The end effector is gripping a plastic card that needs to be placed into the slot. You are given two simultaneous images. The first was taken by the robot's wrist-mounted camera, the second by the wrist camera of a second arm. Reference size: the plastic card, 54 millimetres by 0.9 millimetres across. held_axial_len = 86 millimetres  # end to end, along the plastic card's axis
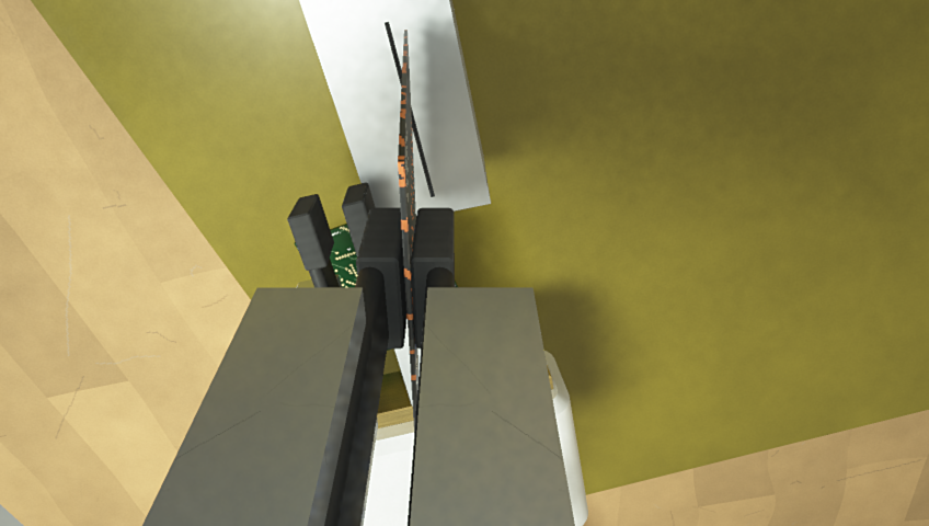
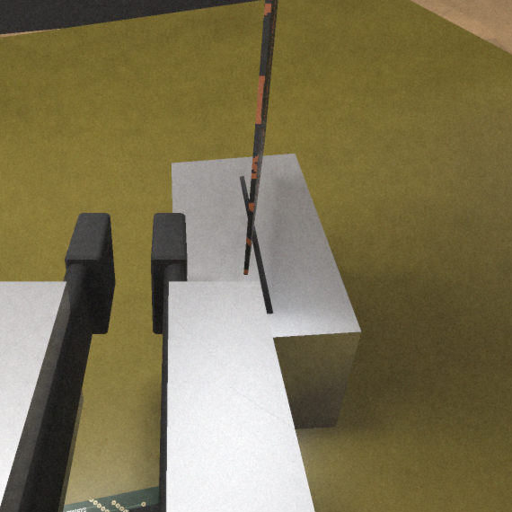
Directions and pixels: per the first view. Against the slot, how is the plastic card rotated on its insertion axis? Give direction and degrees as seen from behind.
Clockwise 12°
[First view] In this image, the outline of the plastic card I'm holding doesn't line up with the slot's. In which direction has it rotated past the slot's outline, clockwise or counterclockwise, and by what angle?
Clockwise, 12°.
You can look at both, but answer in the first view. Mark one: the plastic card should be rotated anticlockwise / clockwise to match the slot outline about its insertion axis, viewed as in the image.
anticlockwise
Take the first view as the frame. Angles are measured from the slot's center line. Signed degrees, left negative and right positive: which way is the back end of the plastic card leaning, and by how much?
+2°
